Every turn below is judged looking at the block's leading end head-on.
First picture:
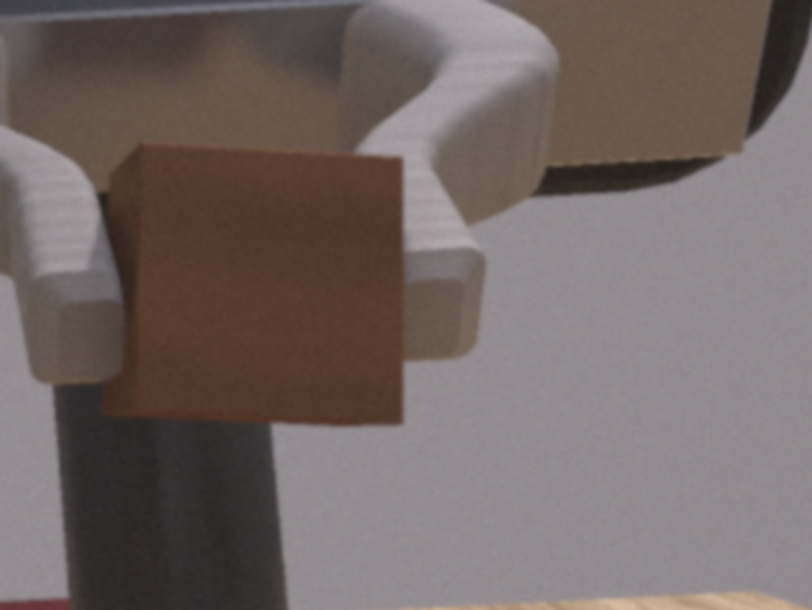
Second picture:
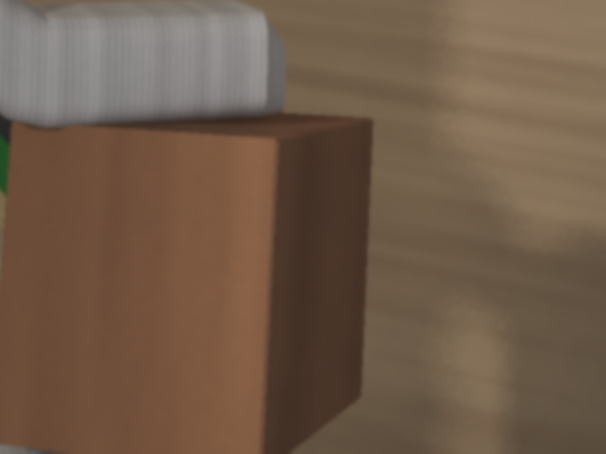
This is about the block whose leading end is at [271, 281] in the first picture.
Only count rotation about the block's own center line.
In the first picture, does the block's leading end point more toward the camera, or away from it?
toward
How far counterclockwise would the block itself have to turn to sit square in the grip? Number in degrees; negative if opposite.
+6.4
